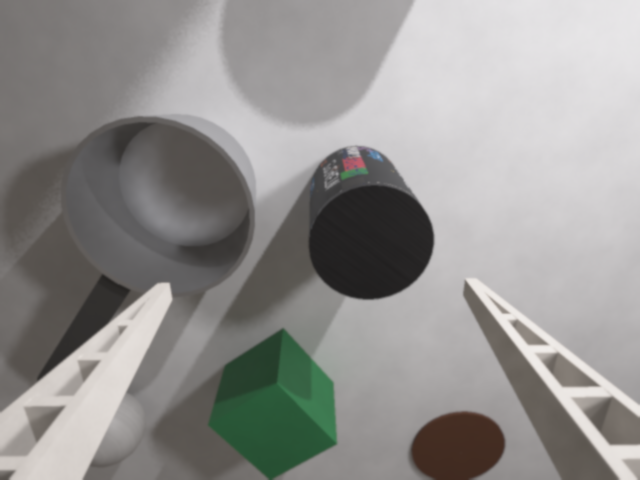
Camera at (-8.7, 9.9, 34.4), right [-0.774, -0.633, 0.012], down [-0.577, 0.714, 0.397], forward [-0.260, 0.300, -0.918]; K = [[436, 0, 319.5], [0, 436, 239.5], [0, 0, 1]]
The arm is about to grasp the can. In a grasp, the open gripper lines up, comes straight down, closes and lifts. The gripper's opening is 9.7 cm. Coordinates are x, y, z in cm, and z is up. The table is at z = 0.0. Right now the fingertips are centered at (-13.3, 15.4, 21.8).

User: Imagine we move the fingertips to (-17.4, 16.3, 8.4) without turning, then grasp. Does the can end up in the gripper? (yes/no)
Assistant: yes
